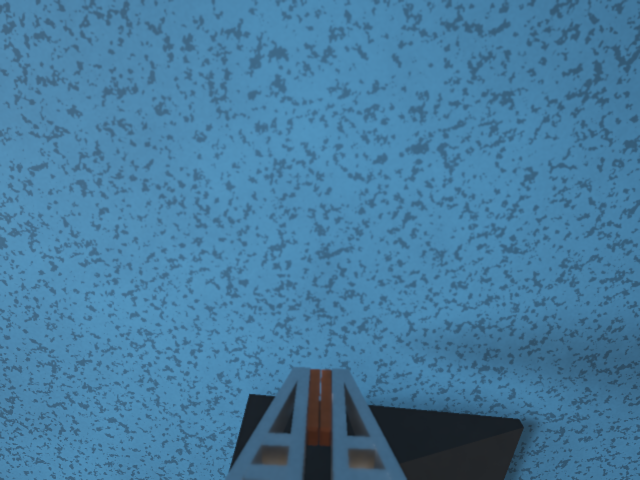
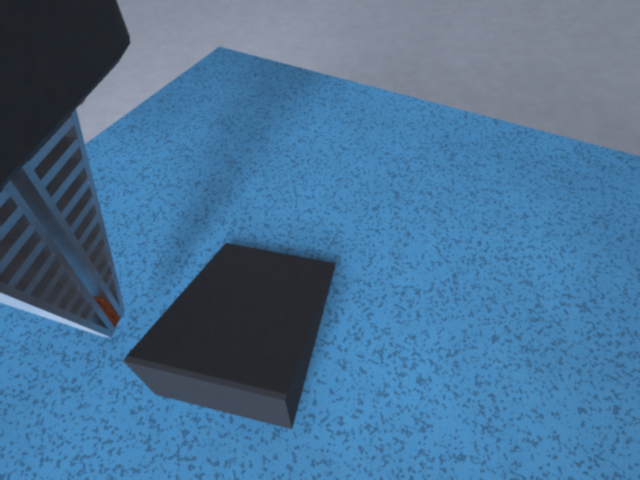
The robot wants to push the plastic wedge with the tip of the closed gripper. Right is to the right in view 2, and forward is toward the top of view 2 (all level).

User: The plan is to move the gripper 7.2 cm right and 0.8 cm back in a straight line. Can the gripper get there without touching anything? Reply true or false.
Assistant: false
